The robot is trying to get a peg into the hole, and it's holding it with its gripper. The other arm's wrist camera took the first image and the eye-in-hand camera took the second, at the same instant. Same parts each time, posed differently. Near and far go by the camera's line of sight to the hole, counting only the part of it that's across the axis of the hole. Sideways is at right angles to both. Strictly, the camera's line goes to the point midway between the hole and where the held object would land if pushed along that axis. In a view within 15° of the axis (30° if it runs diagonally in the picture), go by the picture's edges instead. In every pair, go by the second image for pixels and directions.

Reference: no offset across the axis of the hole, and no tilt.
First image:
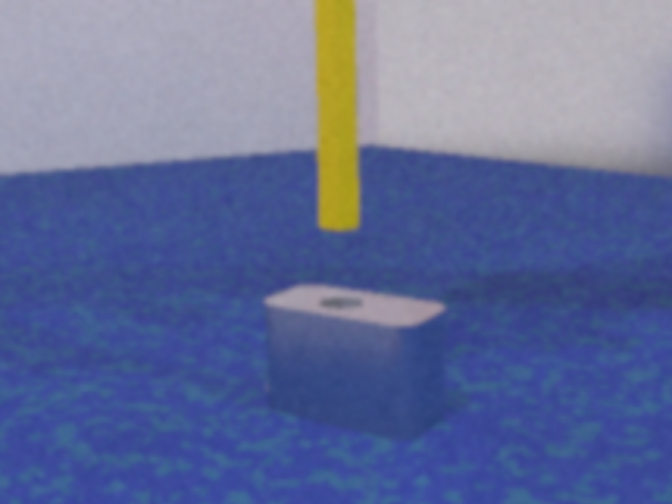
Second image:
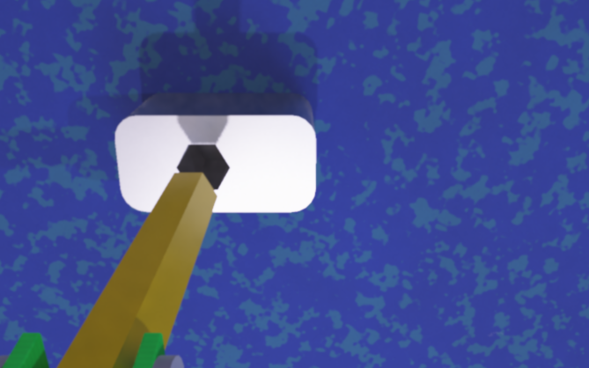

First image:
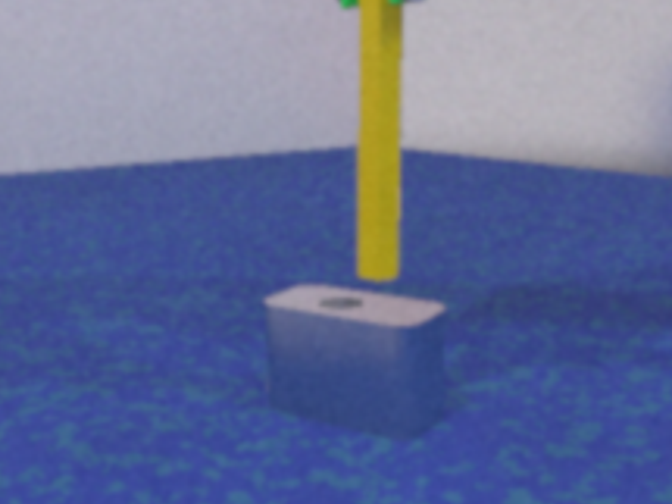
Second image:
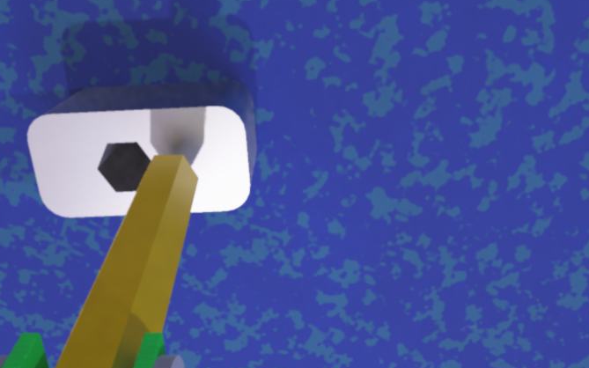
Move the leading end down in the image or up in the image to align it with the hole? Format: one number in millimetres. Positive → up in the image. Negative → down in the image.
-0.8

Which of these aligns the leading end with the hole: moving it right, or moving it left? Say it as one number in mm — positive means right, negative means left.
-13.4

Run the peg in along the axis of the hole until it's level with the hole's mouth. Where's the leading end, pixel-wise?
(178, 164)

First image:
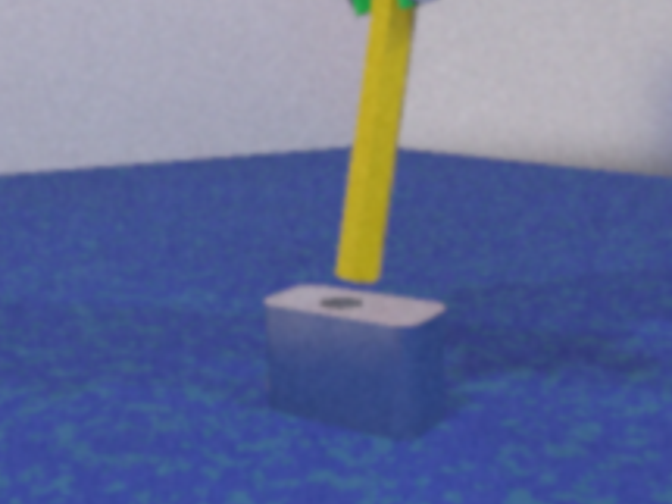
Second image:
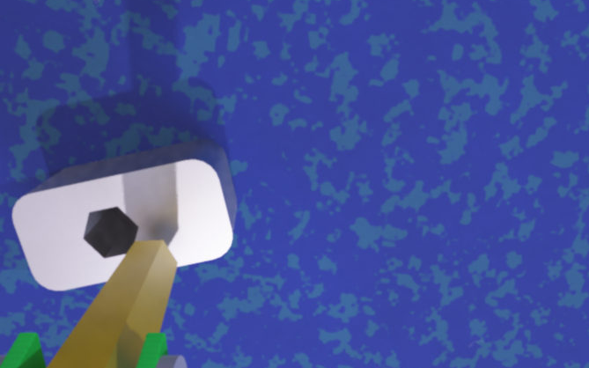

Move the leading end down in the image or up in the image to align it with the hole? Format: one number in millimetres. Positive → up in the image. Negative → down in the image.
5.0

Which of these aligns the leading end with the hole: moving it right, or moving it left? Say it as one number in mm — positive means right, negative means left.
-11.9

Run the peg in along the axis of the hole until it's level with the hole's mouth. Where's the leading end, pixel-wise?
(157, 249)

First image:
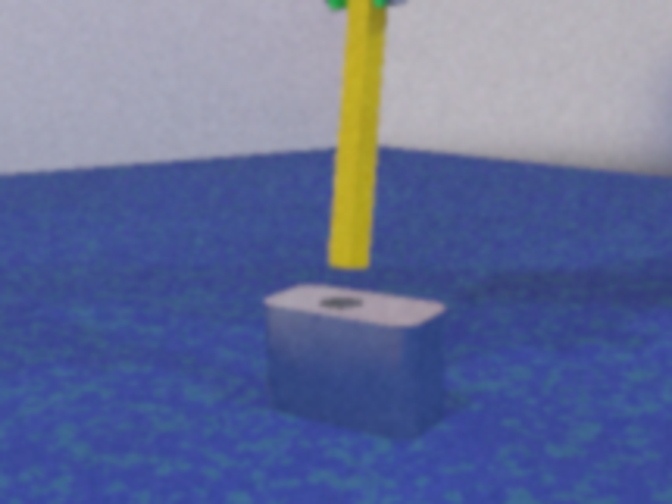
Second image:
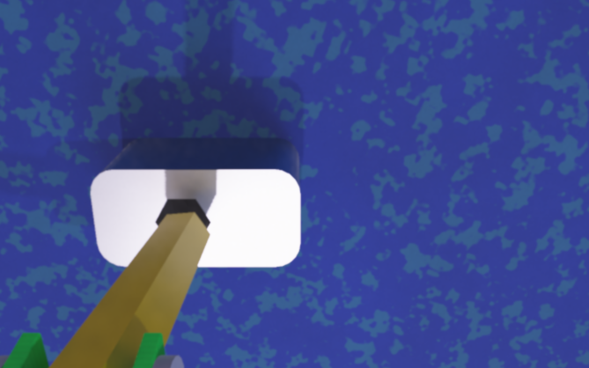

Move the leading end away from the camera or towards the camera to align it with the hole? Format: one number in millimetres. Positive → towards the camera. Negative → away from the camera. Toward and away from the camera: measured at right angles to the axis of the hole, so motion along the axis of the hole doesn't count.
-1.7

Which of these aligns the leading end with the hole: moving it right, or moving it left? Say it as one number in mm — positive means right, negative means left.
-1.7

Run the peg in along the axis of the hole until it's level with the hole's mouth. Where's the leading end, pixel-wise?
(191, 219)
